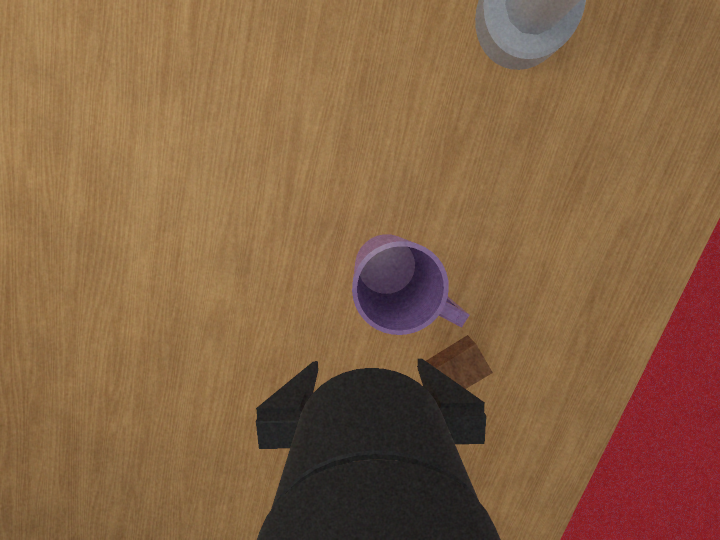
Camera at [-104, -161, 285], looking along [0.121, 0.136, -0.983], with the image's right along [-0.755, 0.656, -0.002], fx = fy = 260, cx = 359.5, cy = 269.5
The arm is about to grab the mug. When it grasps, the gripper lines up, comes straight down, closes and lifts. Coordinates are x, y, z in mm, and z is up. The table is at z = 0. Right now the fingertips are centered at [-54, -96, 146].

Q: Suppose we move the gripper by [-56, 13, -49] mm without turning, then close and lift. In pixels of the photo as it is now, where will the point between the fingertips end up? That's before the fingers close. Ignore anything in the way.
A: [433, 296]

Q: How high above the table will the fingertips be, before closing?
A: 96 mm

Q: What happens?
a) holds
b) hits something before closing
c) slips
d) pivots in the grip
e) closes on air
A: a
